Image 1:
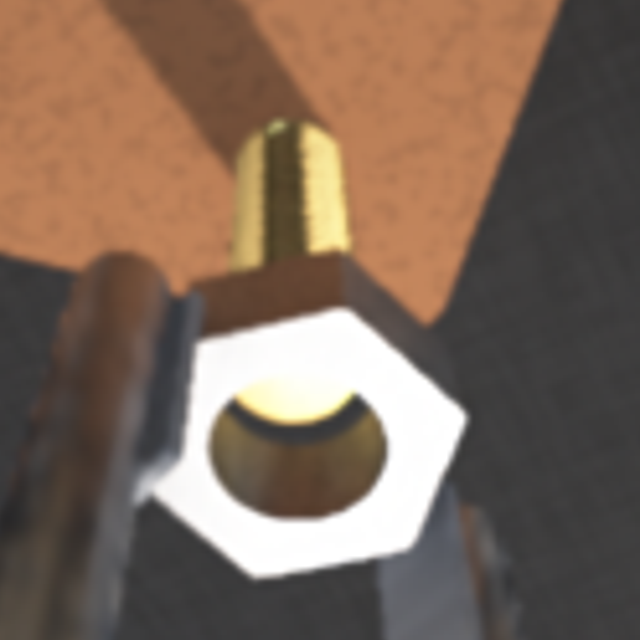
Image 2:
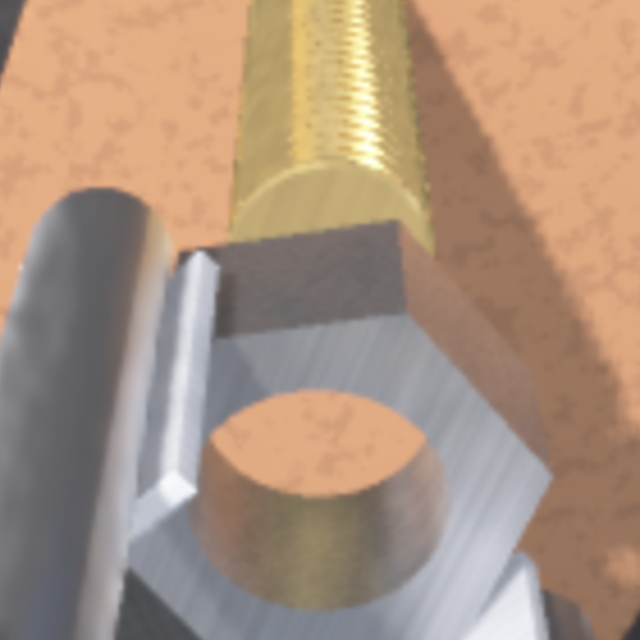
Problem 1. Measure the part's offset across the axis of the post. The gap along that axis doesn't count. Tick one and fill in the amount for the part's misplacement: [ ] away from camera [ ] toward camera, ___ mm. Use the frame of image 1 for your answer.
Toward camera, 5.2 mm
